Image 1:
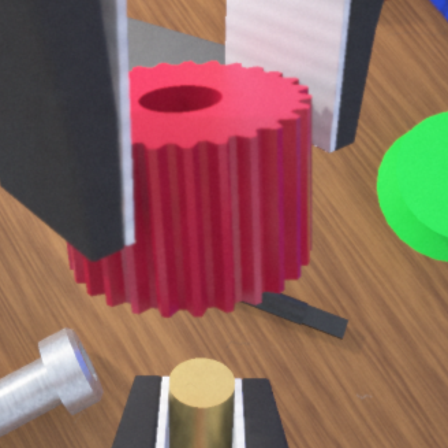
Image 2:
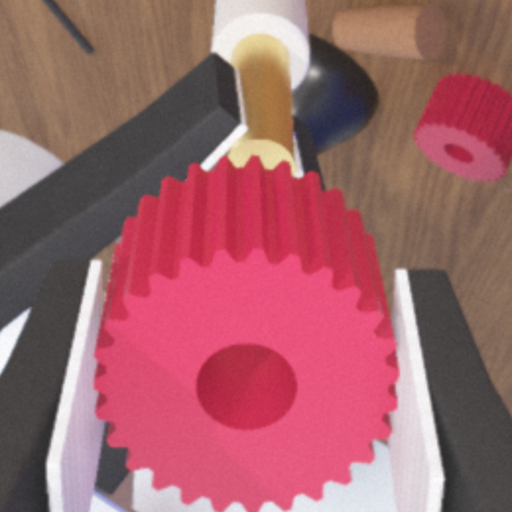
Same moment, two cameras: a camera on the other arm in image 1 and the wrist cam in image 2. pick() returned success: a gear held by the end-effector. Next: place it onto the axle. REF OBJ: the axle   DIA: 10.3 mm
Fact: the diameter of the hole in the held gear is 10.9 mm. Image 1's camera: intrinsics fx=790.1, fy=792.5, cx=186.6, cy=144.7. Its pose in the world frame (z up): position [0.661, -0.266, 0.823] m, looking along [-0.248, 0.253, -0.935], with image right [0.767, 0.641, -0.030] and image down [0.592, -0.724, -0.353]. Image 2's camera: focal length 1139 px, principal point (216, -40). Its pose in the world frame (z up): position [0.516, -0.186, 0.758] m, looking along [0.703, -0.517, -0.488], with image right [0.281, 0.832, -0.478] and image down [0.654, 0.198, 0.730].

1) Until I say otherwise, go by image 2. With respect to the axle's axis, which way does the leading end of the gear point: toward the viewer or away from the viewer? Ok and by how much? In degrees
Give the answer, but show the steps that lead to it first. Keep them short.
If it were straight, the gear would be seen about 39° from end-on
It's seen about 32° from end-on
Its tail end leans 39 - 32 = 7° toward the viewer, so its leading end points away from the viewer
Answer: 7° away
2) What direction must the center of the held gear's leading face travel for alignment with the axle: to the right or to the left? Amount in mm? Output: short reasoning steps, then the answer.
Leading end at (245, 276), axle at (259, 169)
Gap along the axis ≈ 25.4 mm
Pushed straight on, it lands at (247, 163)
Its miss has a component of 12.1 px to the left
Scale that way ≈ 6.87 px/mm
Offset = 12.1 / 6.87 = 1.8 mm
Answer: 1.8 mm right
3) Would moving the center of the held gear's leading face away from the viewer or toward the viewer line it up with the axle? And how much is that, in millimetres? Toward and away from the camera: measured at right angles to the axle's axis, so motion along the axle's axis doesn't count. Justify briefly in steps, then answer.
Image 2: leading end at (245, 276), axle at (259, 169)
Image 1: leading end at (190, 247), axle at (201, 381)
Let g be the gap along the axis, d the offset away from image 2's camera, and s the offset to the right in image 2
s ≈ -1.8 mm
In image 2 it looks 13.1 mm out along the axis: 0.55 g + 0.83 d + 0.01 s = 13.1
In image 1 it looks 17.7 mm out along the axis: 0.71 g - 0.52 d + 0.47 s = 17.7
Solving: g = 25.4 mm, d = -1.0 mm
Answer: 1.0 mm away
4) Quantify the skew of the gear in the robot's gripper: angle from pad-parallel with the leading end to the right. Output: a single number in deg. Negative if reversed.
-1
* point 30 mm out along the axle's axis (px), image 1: (204, 218)
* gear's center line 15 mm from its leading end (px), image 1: (183, 147)
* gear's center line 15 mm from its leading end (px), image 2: (246, 348)
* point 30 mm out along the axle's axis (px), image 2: (259, 307)
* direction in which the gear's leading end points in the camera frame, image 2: [0.02, -0.28, 0.96]
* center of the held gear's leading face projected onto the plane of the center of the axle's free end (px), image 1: (189, 383)
